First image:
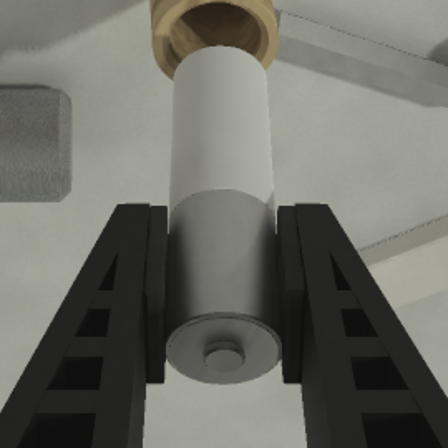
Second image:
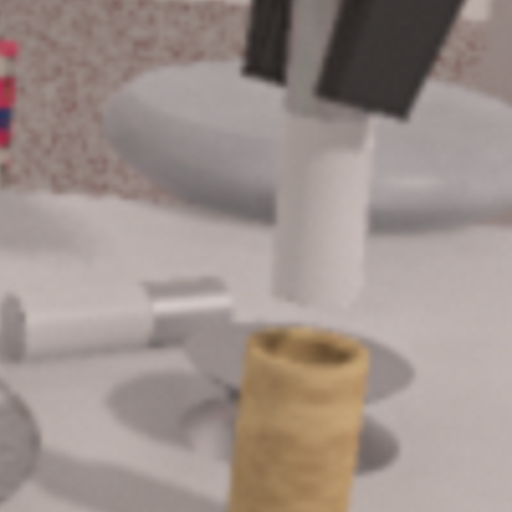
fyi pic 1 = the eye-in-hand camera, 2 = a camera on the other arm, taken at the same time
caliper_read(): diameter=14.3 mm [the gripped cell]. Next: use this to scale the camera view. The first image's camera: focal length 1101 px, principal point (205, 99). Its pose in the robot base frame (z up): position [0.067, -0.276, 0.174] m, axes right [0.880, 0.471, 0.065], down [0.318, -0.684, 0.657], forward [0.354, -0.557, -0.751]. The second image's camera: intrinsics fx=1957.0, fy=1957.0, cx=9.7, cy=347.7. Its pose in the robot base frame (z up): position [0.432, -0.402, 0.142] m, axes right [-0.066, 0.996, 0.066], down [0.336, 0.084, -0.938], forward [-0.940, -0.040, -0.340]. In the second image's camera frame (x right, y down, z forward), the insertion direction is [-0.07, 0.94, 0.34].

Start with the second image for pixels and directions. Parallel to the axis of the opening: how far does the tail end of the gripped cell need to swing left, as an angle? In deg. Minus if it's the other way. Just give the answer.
-2
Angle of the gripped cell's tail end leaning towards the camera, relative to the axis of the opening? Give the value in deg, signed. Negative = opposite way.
-3
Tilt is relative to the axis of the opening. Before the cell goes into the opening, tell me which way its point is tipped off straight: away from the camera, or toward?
Toward
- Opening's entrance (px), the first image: (215, 43)
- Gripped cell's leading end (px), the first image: (219, 80)
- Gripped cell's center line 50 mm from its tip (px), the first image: (223, 352)
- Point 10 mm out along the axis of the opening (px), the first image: (220, 84)
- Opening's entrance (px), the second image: (307, 348)
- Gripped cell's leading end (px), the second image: (314, 295)
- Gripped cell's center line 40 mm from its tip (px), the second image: (335, 48)
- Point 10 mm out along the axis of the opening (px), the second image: (314, 290)
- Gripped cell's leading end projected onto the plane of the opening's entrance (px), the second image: (307, 348)
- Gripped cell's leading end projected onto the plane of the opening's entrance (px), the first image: (215, 44)
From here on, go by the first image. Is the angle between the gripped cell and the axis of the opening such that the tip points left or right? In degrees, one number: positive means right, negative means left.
4
